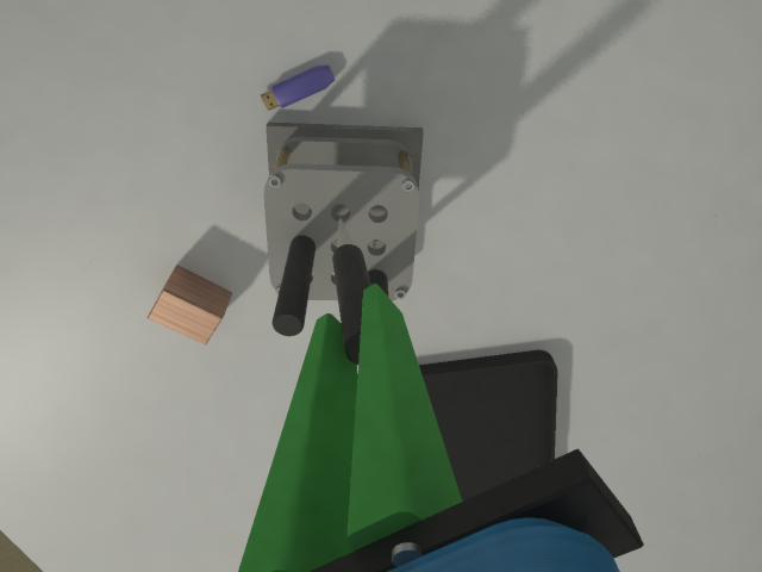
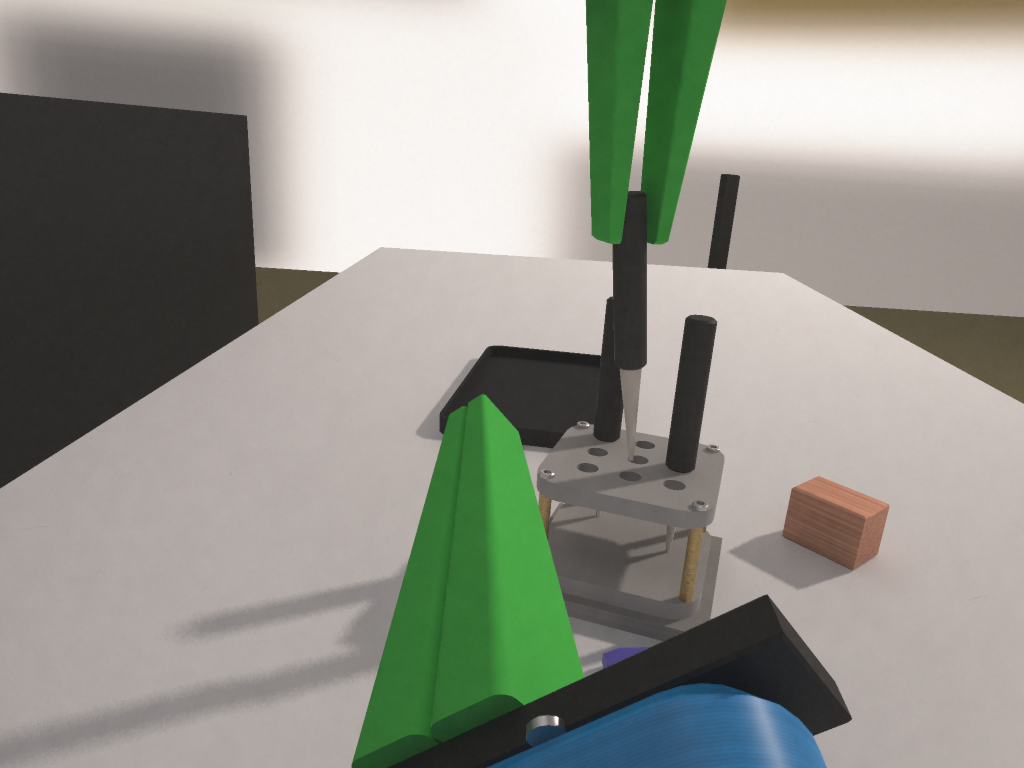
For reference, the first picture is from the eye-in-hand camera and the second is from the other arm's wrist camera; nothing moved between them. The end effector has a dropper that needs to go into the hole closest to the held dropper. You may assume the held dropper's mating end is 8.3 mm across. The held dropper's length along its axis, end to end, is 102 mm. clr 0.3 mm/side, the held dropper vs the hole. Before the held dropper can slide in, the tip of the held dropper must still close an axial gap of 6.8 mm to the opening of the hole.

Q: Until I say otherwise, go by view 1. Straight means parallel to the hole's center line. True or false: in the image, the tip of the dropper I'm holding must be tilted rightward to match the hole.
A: True

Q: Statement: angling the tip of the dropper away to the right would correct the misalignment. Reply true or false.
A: true

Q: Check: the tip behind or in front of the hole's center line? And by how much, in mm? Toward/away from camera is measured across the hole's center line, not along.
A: 0.4 mm behind

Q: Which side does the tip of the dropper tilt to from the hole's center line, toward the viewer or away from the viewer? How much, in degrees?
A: 5° away

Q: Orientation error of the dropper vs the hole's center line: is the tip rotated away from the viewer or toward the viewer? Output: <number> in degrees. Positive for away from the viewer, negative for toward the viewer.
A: 5
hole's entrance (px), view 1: (340, 213)
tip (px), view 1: (340, 220)
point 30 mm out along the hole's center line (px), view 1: (337, 244)
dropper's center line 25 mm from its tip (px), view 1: (345, 242)
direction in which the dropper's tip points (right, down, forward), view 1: [-0.13, -0.46, 0.88]
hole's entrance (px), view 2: (630, 476)
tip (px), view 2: (631, 459)
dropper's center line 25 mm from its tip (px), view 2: (630, 400)
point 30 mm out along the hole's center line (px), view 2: (638, 404)
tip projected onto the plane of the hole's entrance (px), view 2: (629, 475)
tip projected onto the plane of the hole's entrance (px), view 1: (341, 214)
